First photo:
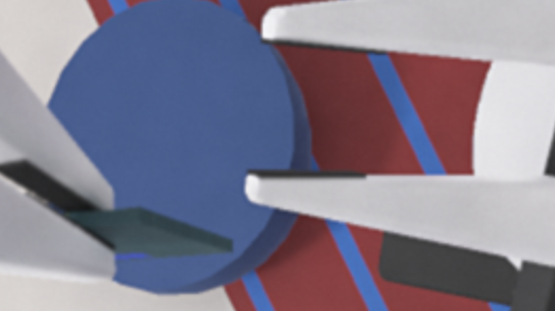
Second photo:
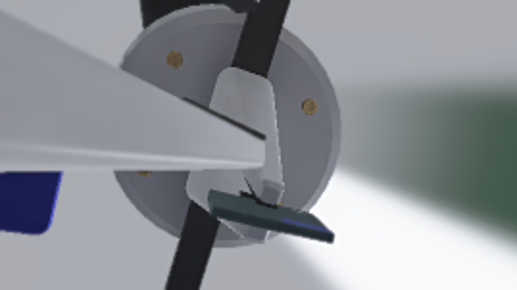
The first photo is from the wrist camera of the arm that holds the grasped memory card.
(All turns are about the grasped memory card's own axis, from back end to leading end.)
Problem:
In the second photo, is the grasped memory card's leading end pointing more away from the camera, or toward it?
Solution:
Toward
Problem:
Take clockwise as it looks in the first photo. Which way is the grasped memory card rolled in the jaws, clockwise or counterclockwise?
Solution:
Clockwise
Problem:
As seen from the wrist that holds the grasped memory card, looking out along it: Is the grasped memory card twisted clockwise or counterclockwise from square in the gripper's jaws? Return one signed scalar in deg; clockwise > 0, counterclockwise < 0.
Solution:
4
